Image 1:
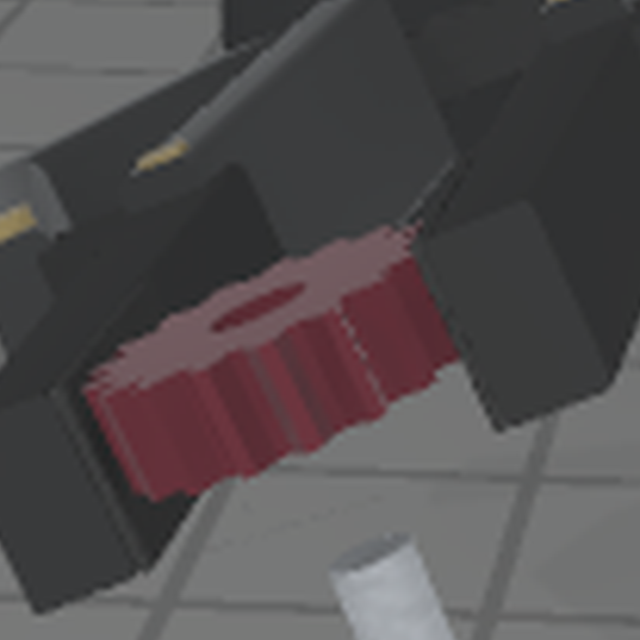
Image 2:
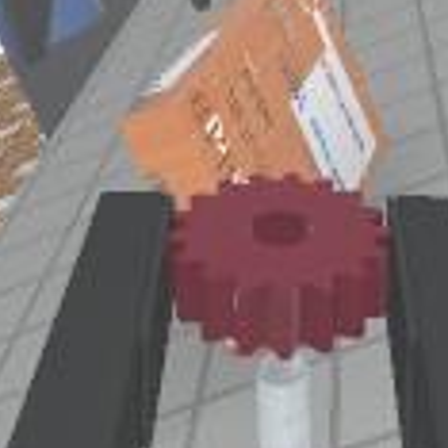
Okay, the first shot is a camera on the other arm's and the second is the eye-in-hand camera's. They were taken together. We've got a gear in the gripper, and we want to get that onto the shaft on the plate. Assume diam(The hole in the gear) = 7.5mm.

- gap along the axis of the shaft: 11.3 mm
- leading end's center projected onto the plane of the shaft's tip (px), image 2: [282, 368]
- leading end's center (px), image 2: [278, 287]
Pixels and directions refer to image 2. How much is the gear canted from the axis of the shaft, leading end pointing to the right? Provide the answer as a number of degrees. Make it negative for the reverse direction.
-3
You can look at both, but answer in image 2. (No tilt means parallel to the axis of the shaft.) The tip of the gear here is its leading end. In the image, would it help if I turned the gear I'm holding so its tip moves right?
Yes
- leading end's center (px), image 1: [307, 409]
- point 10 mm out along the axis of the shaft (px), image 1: [314, 425]
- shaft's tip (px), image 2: [281, 368]
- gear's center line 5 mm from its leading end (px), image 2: [279, 250]
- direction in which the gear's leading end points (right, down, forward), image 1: [0.37, 0.89, 0.28]
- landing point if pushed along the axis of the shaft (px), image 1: [368, 553]
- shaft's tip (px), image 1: [369, 553]
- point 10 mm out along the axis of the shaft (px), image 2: [278, 297]
